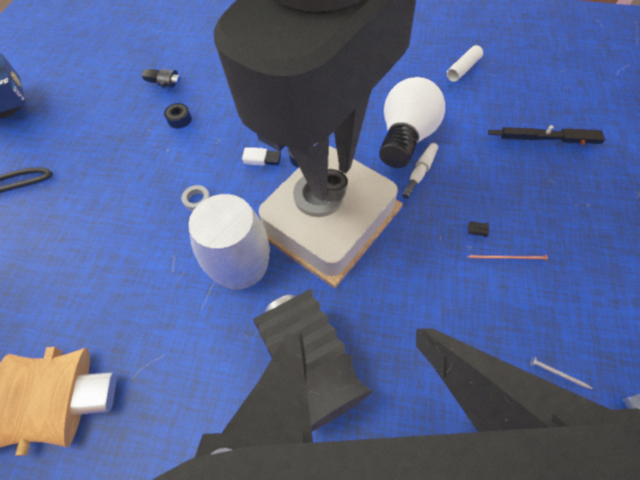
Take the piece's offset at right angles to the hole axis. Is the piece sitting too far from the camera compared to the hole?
No

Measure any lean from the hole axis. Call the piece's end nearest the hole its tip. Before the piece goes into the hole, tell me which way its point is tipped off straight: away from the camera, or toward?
Toward

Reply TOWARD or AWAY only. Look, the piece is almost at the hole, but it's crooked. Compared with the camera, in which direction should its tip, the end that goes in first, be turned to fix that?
AWAY

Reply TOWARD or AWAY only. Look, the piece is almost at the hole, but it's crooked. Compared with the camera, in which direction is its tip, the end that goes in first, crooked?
TOWARD

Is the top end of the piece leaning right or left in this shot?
Right.

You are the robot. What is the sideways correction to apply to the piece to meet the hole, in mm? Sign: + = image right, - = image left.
-9 mm

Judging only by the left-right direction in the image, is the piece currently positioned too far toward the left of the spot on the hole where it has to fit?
No
